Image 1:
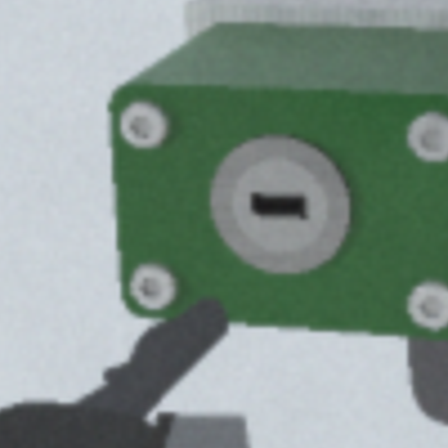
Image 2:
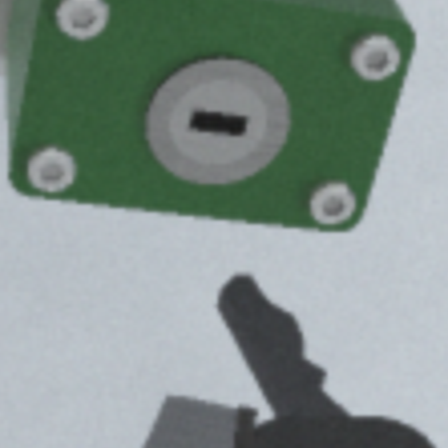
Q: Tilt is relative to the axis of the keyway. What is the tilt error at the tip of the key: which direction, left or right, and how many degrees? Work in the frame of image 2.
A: Left, 9°
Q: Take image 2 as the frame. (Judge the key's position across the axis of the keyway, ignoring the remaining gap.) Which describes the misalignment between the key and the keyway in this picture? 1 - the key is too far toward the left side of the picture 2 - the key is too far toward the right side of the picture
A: 1
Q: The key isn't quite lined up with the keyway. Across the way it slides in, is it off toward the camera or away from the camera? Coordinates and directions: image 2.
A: toward
